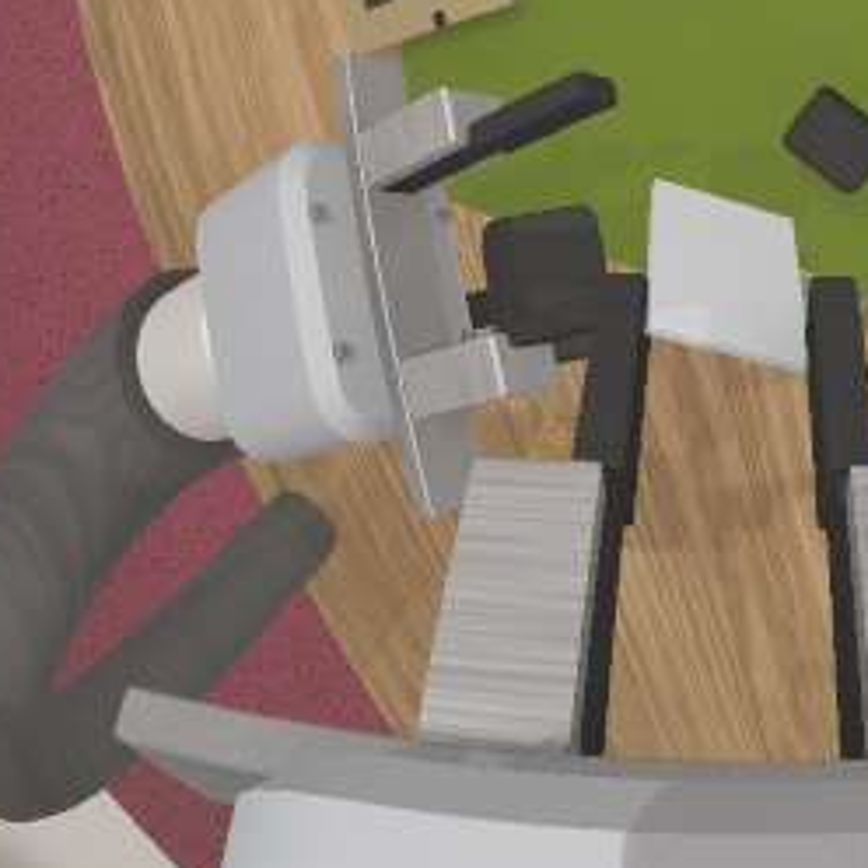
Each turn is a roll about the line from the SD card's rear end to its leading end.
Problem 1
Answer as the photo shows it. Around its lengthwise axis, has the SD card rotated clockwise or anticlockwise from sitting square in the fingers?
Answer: clockwise
